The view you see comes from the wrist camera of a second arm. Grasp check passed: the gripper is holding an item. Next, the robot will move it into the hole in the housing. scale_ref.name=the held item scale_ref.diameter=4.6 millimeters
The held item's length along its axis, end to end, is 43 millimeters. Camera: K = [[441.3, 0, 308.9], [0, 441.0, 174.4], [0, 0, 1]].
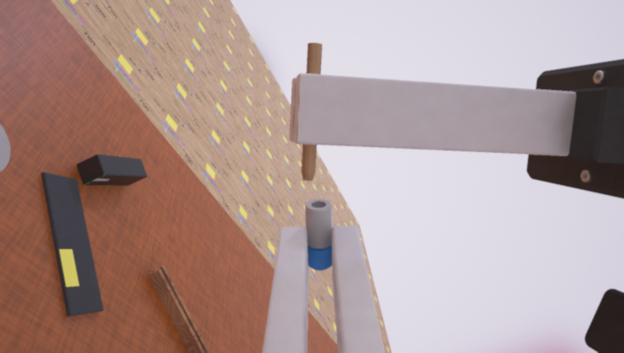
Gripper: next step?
Swing the item's tail end 5 degrees left and 15 degrees to the near side, pivoting on its tip. Move the item 3.3 mm right and 1.9 mm to the far side. Then push it straight in.
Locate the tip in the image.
(307, 180)
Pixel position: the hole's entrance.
(318, 204)
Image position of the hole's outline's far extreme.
(318, 201)
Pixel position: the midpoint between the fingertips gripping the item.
(294, 109)
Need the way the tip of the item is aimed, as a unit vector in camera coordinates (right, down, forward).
[-0.05, 0.99, 0.12]
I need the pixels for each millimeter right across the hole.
3.0
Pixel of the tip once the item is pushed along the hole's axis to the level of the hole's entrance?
(308, 207)
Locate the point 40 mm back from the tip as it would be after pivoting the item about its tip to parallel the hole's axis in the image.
(303, 52)
